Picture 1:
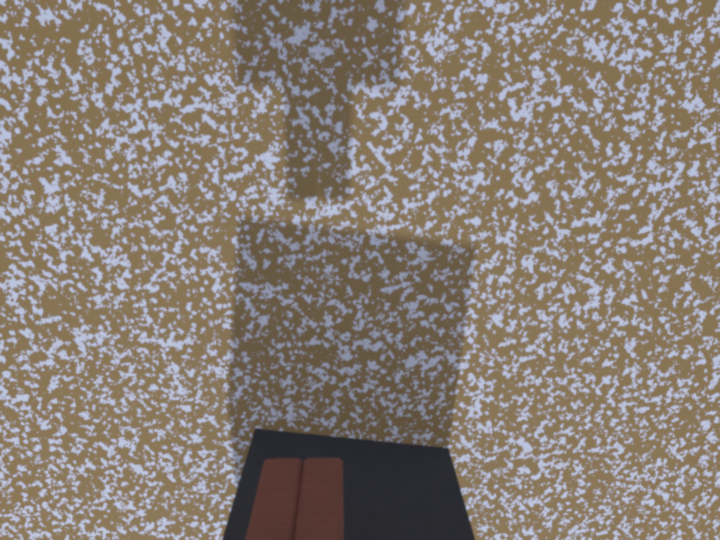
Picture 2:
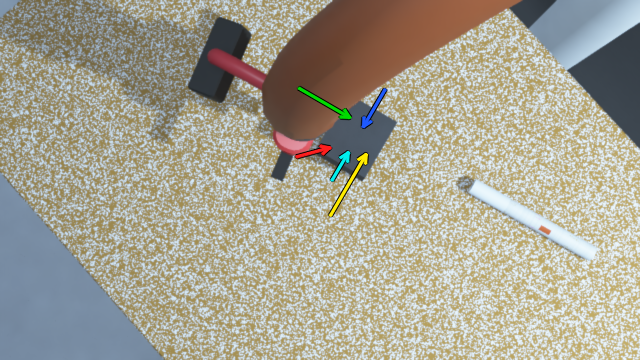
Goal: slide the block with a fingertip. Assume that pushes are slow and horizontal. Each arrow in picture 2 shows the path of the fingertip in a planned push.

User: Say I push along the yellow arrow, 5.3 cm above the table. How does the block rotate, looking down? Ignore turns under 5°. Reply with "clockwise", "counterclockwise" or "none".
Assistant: counterclockwise
